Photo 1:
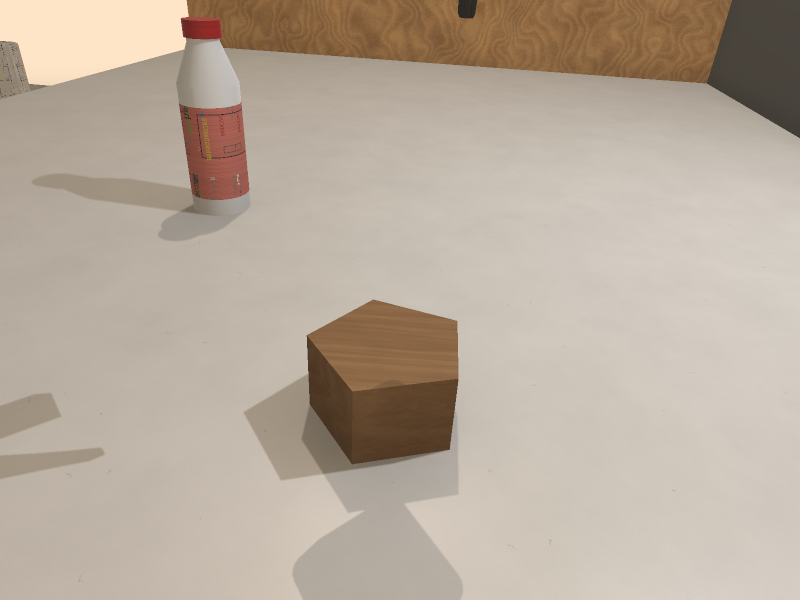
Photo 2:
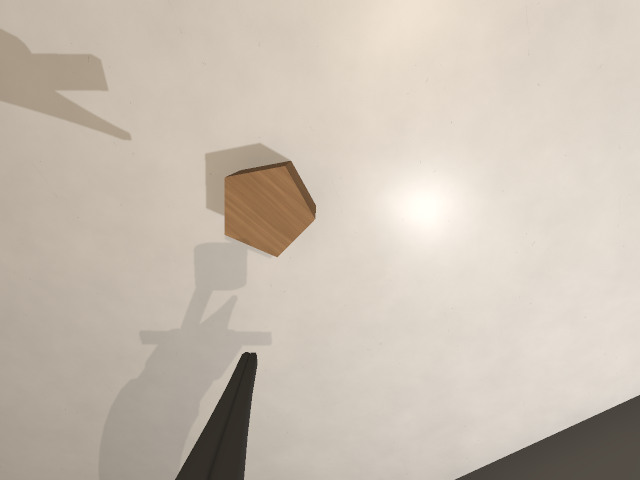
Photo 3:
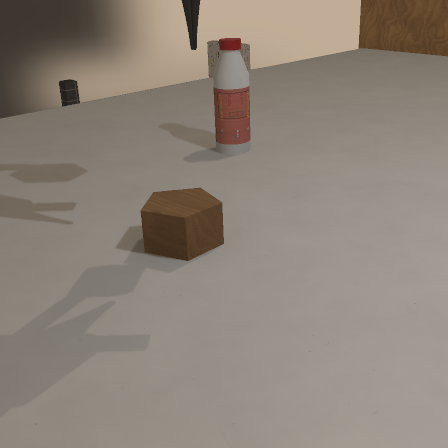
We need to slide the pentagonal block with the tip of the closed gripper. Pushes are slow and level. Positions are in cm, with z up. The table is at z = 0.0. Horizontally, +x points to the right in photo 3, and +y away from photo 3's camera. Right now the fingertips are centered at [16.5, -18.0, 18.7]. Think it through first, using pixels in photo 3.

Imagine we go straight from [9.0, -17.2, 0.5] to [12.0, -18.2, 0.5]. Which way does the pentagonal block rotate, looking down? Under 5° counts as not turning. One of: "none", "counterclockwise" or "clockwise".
Center of mass: [181, 222]
Path: [129, 240] to [158, 244]
Looking along the push, its line passes 1.9 cm right of the center of mass.
Pushing on the right turns it counterclockwise.
Answer: counterclockwise
